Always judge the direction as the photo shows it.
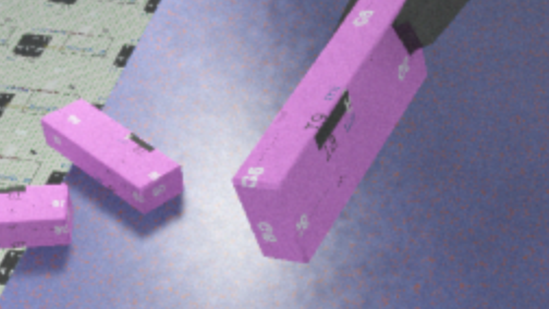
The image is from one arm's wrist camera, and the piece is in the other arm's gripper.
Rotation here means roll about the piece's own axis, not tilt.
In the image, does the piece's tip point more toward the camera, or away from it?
Toward

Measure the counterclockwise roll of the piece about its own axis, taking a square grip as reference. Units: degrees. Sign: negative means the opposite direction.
-22.5
